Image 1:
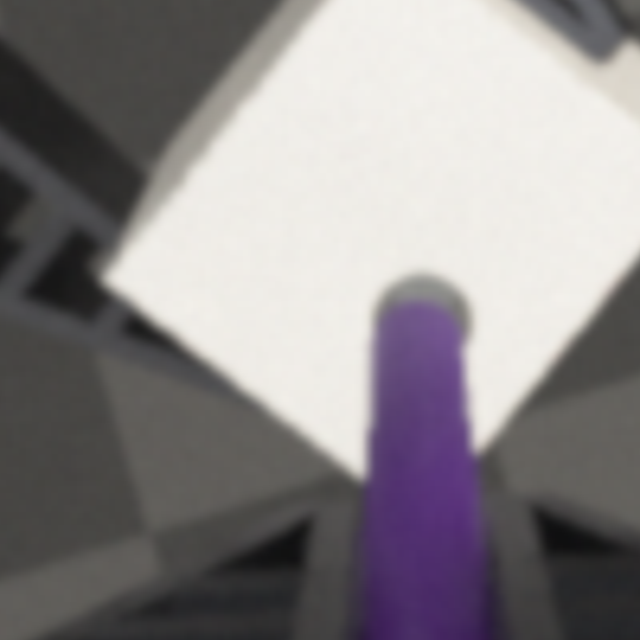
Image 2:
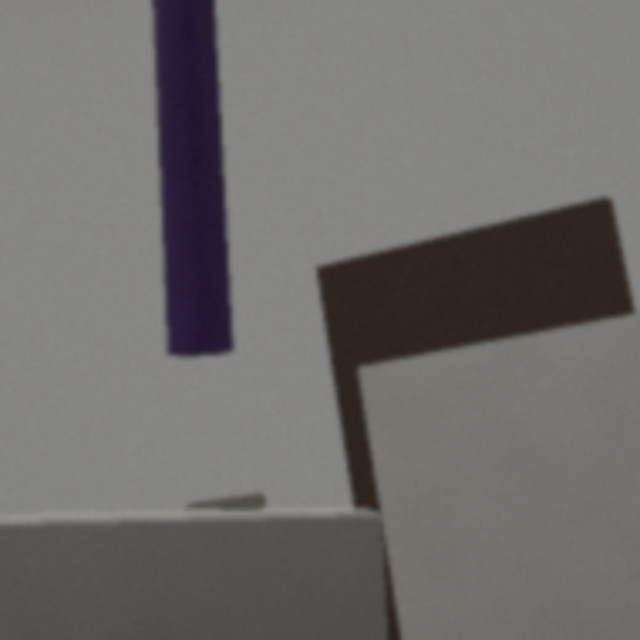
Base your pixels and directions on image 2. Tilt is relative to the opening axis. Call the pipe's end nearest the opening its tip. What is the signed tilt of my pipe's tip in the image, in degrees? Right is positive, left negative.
1.6°
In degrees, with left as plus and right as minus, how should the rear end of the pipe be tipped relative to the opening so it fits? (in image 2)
-1.6°
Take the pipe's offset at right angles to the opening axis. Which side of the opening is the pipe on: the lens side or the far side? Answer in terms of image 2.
the lens side
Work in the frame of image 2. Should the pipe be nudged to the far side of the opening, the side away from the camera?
Yes
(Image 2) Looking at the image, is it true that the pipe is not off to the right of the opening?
Yes
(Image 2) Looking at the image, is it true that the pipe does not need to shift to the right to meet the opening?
No
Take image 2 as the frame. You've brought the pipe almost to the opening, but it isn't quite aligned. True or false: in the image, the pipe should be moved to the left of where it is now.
False
